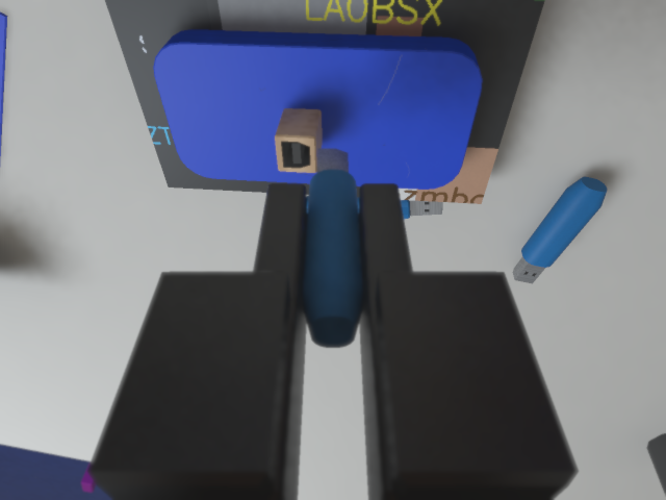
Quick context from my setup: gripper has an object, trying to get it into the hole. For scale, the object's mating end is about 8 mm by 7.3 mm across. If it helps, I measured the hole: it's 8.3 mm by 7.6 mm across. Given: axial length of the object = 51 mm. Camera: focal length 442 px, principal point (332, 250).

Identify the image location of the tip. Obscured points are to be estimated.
(332, 162)
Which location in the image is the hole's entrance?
(296, 155)
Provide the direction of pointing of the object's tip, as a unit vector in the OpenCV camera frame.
[0.00, -0.70, 0.71]
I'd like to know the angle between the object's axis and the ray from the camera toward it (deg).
33°
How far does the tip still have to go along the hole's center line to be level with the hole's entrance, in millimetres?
7.2 mm
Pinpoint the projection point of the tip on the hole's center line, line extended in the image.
(292, 171)
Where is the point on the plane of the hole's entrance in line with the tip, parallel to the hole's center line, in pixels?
(335, 146)
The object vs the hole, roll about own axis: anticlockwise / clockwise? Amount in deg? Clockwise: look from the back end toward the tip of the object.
0°
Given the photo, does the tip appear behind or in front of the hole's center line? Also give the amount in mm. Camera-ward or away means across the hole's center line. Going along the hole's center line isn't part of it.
In front, 5.4 mm
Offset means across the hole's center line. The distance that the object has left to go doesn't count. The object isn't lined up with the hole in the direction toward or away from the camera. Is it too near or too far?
Too near
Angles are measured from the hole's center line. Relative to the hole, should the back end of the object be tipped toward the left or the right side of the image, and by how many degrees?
Toward the left side, 4 degrees
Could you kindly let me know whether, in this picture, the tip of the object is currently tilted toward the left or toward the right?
The tip is tilted toward the left.
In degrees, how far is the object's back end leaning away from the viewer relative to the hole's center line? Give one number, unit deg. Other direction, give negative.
-2
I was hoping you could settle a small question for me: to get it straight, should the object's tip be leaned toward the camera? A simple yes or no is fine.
Yes
